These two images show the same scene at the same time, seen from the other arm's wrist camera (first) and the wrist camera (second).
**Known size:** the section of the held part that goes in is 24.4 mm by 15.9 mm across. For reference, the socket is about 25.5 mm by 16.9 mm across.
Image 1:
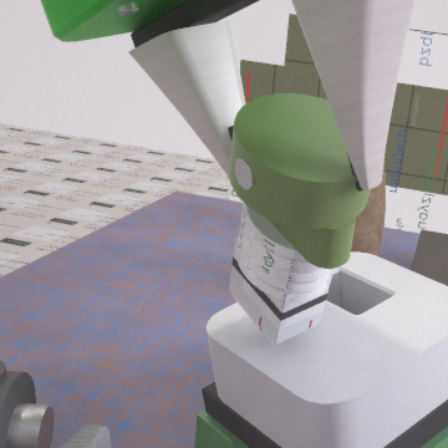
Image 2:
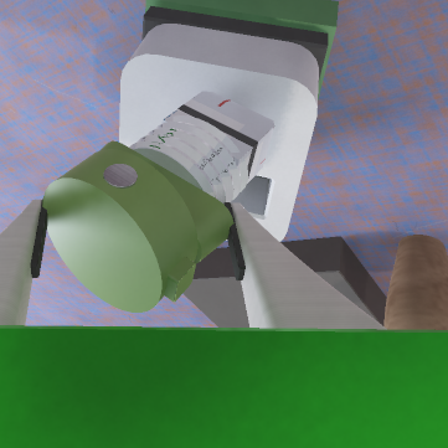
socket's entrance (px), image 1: (348, 289)
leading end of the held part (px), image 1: (272, 313)
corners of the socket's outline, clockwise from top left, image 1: (304, 286), (340, 268), (393, 293), (357, 313)
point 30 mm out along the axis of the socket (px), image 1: (344, 207)
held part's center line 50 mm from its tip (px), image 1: (299, 181)
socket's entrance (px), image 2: (230, 191)
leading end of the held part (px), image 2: (237, 123)
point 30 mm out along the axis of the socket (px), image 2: (215, 255)
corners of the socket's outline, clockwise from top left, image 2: (196, 163), (272, 180), (263, 217), (192, 200)
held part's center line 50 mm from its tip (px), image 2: (136, 212)
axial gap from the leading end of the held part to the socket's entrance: 6.6 mm
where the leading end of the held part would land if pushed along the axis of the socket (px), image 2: (240, 112)
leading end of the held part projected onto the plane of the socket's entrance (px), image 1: (274, 331)

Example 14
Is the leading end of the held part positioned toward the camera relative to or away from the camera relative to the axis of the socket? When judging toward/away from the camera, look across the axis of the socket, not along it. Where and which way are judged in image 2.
toward

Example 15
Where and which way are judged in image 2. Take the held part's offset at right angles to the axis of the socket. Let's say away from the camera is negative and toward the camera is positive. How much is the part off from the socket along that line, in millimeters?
+32.4 mm

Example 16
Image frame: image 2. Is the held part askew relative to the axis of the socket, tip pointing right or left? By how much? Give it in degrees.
right, 21.1°

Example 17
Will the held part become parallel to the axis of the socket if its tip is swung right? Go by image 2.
no

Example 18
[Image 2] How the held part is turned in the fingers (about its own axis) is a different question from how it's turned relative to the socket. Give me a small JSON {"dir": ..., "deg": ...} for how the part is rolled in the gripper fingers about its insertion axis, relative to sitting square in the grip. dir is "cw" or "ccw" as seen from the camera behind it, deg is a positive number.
{"dir": "cw", "deg": 3.6}

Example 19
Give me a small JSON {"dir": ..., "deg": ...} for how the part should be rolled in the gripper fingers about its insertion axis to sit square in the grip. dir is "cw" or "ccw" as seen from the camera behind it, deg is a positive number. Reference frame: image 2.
{"dir": "ccw", "deg": 3.6}

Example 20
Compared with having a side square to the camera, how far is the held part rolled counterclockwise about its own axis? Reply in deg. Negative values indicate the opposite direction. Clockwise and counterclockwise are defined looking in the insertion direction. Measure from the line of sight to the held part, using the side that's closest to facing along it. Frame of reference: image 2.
27.8

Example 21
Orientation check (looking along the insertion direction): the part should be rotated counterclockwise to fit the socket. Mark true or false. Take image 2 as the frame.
True

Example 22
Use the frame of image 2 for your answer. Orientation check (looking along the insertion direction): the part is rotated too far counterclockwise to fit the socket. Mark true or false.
False

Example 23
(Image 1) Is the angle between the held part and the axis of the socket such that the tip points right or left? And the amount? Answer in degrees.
left, 13.0°

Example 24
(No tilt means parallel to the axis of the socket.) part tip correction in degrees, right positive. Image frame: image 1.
13.0

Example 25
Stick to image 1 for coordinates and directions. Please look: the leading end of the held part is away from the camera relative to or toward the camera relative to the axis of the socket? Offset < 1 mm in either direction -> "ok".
toward
